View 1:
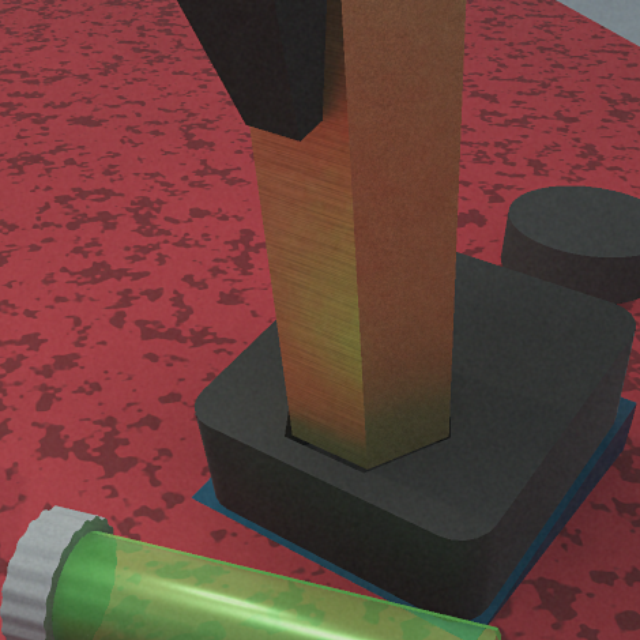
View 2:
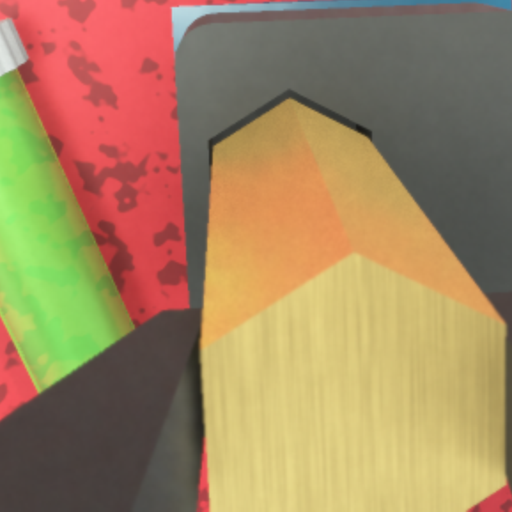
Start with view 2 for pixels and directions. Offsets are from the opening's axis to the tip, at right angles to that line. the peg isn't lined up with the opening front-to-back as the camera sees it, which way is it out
back, away from the camera
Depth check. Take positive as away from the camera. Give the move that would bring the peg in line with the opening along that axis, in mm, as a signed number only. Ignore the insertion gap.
-0.8
